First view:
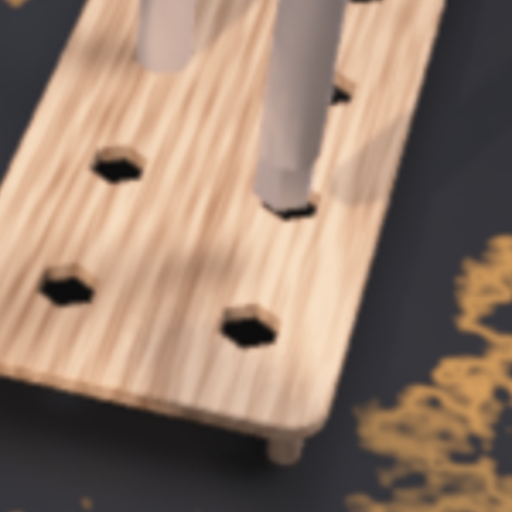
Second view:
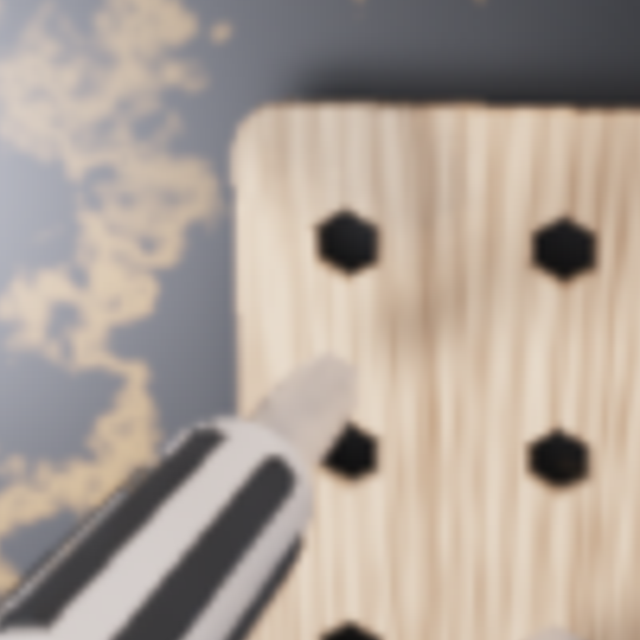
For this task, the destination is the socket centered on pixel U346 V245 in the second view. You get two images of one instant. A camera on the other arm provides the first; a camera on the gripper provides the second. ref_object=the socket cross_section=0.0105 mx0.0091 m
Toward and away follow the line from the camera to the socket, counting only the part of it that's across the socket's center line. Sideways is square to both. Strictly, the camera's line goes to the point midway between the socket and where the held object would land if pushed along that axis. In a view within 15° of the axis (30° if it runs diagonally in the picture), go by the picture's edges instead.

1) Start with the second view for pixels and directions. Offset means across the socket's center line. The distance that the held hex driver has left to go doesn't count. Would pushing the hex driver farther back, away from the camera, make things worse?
Yes
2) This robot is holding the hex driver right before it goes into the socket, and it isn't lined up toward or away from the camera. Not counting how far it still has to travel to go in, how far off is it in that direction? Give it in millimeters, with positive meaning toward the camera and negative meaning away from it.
-13.4 mm
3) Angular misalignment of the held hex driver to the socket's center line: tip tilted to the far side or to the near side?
far side
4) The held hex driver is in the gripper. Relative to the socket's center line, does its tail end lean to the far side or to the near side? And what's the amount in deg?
4 degrees to the near side
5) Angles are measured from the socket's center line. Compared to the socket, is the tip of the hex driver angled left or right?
Right.
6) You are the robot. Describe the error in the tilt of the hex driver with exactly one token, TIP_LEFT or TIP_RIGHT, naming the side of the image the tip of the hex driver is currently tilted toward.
TIP_RIGHT
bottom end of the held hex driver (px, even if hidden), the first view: (282, 190)
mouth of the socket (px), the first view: (249, 326)
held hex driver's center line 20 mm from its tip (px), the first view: (297, 99)
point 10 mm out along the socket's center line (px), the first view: (254, 279)
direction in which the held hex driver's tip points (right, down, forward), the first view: [0.01, 0.66, 0.75]
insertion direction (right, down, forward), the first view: [0.02, 0.73, 0.68]
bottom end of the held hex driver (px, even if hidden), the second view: (327, 385)
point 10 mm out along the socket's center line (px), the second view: (336, 263)
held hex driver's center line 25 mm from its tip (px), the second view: (290, 430)
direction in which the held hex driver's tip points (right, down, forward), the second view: [0.04, -0.24, 0.97]
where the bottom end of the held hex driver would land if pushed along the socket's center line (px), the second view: (343, 351)
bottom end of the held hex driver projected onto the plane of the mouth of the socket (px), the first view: (273, 262)
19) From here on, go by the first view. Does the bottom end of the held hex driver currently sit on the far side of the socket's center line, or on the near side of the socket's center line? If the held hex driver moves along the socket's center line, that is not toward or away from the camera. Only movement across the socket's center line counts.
far side
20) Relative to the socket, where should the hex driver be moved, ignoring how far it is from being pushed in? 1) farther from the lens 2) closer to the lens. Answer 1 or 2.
2
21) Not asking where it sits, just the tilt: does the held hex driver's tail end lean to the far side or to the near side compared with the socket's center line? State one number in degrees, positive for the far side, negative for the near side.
-5
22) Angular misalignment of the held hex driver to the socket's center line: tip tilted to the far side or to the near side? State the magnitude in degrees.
5 degrees to the far side
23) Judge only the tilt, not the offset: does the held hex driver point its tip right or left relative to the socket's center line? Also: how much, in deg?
1 degree left
